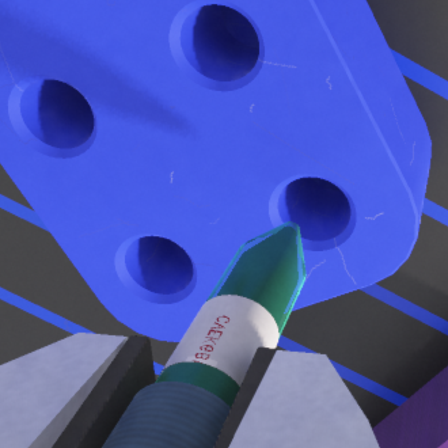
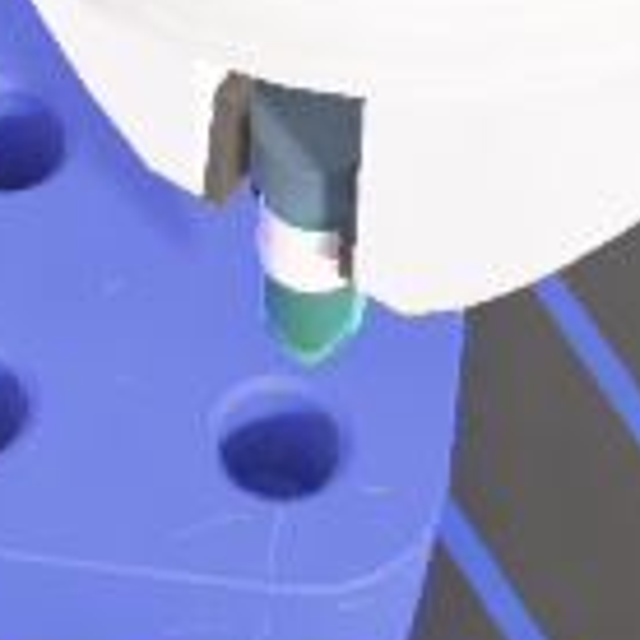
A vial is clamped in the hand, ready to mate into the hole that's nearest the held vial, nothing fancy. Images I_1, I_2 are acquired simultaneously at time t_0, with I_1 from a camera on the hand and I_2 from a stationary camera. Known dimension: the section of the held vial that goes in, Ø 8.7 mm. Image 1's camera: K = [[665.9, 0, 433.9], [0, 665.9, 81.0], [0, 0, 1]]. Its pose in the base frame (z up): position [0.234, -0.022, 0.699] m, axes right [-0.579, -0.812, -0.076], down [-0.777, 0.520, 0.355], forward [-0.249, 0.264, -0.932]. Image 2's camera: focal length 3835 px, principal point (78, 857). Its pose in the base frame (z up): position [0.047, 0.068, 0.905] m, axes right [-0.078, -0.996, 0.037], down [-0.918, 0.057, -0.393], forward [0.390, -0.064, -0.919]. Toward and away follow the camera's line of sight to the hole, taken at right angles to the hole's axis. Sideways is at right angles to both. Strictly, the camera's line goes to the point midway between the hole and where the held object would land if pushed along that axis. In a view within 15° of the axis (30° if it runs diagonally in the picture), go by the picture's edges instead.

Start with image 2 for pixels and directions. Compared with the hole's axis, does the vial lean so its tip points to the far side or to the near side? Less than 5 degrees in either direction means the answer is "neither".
neither

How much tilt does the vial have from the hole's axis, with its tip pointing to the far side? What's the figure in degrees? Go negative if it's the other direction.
1

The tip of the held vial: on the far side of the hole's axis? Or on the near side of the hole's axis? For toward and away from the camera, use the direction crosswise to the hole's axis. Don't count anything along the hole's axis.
Far side

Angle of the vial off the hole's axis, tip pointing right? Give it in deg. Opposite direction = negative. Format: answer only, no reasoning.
3

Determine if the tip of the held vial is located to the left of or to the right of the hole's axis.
Right

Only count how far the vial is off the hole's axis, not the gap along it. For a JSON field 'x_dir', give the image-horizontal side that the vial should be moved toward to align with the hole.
left
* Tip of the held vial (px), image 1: (291, 228)
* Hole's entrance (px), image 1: (312, 213)
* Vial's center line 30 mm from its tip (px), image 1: (182, 432)
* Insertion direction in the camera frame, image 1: [0.08, -0.35, 0.93]
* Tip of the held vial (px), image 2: (307, 353)
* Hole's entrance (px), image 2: (280, 438)
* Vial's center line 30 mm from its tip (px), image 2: (318, 157)
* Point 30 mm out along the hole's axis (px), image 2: (312, 249)
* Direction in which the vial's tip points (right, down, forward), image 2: [0.03, 0.38, 0.92]
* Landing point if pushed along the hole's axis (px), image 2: (297, 408)
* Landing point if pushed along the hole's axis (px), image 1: (309, 192)

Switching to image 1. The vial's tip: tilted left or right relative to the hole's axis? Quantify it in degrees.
Right, 1 degree
